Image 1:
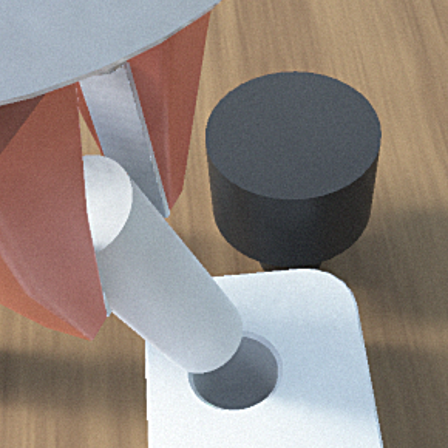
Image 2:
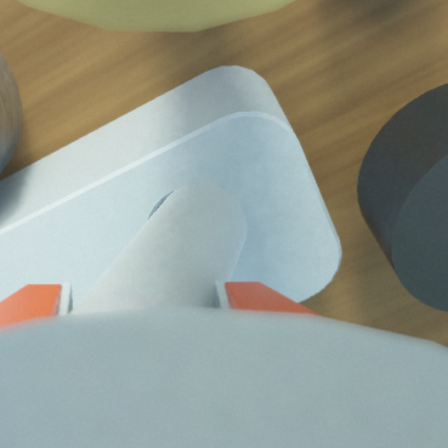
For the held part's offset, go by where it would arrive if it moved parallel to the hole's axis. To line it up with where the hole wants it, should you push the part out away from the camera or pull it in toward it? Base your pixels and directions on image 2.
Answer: Push out

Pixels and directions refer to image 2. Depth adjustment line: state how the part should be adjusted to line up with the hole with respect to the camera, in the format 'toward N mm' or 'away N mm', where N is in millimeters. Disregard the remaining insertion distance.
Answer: away 6.0 mm

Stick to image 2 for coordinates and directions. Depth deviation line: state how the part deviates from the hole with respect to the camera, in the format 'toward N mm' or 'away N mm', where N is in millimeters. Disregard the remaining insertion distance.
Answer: toward 6.0 mm

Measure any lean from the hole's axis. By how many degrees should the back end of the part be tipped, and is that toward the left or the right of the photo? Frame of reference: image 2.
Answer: 13.8°, toward the right.

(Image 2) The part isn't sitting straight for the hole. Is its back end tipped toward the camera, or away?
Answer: Toward

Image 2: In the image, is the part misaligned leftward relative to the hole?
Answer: No

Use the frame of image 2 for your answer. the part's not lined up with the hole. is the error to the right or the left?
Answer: to the right
